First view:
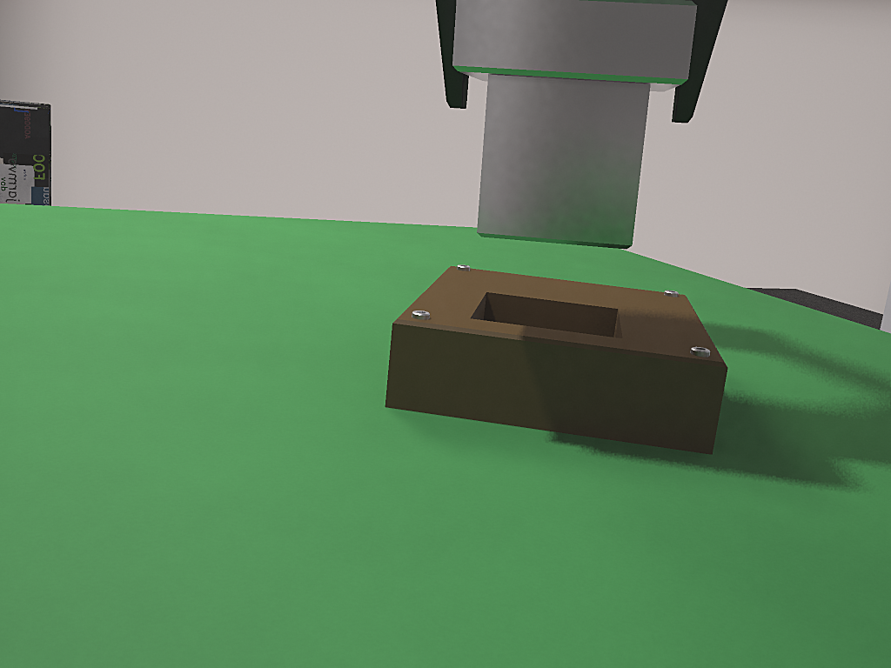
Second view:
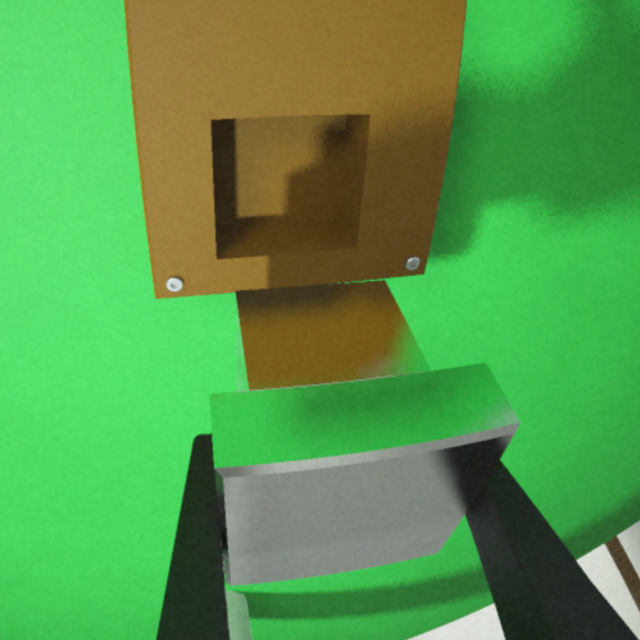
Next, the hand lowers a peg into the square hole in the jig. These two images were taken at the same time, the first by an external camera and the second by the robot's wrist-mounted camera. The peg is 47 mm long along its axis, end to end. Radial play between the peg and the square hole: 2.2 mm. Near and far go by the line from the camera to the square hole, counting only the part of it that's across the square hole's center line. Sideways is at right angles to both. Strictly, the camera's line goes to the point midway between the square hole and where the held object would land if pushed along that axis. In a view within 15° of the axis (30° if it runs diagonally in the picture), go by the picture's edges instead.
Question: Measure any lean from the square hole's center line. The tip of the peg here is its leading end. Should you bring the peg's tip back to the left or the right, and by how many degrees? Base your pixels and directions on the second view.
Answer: The left, 2°
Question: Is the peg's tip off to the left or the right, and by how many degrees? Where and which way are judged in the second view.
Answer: The right, 2°
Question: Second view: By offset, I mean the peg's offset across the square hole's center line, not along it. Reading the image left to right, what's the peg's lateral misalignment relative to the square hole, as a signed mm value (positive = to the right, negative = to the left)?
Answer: -9.3 mm
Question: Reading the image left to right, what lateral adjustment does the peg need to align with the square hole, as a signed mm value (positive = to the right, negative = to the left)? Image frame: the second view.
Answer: +9.3 mm
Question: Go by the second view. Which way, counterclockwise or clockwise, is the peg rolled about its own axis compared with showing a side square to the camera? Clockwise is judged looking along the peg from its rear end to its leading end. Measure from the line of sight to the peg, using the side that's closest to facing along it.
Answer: clockwise
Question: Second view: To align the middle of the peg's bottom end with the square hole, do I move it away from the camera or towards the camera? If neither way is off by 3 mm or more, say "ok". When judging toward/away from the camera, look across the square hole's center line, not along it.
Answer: towards
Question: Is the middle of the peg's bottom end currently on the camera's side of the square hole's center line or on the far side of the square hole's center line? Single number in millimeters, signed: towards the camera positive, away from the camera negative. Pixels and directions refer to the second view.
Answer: -24.2
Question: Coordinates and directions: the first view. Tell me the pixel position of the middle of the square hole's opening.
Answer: (548, 313)
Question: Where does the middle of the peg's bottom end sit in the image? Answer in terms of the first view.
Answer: (556, 234)
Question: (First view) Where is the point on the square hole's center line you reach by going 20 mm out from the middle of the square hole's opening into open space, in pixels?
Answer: (558, 235)
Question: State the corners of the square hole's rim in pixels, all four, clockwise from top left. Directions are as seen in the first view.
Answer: (486, 292), (617, 308), (622, 338), (470, 318)
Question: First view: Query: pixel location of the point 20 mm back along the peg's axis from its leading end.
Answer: (564, 142)
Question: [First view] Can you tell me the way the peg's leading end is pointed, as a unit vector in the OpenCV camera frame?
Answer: [-0.06, 0.97, 0.24]
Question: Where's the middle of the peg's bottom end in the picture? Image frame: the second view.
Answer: (306, 338)
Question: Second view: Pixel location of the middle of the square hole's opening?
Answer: (290, 189)
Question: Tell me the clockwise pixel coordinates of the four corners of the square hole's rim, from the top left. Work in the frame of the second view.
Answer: (210, 119), (370, 114), (356, 248), (216, 259)
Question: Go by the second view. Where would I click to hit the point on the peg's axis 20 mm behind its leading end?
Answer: (324, 406)
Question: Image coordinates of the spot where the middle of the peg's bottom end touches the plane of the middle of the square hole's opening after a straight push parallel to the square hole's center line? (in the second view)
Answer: (286, 279)
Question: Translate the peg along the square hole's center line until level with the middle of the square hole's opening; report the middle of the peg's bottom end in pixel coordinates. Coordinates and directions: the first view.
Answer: (542, 335)
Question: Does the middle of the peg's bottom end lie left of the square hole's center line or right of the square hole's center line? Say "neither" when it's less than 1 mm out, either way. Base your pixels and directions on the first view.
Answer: neither
